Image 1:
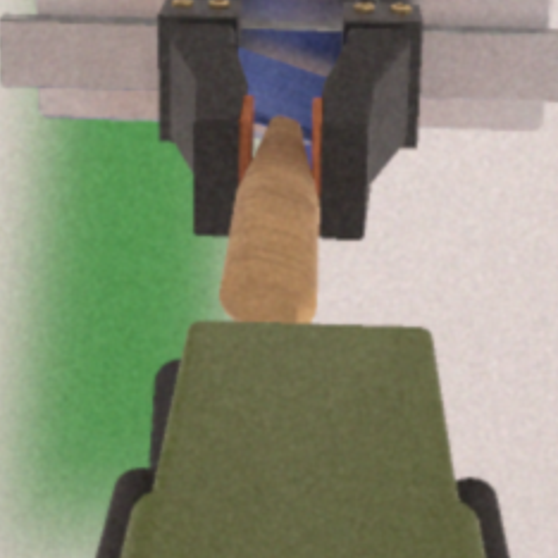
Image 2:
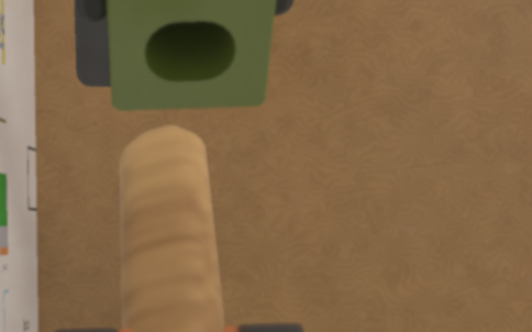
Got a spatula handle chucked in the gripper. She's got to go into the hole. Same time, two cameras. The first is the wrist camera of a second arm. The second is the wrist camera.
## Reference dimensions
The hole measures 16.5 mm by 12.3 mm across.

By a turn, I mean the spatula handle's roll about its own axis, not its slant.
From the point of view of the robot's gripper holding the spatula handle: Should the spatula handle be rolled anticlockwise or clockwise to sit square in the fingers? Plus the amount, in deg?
Clockwise, 18°
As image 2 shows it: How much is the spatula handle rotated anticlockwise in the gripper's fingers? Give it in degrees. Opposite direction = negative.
18
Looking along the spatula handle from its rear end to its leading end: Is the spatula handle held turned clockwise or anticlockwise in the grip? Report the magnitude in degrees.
Anticlockwise, 18°
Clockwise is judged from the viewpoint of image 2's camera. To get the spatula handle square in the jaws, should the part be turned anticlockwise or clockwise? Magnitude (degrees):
Clockwise, 18°
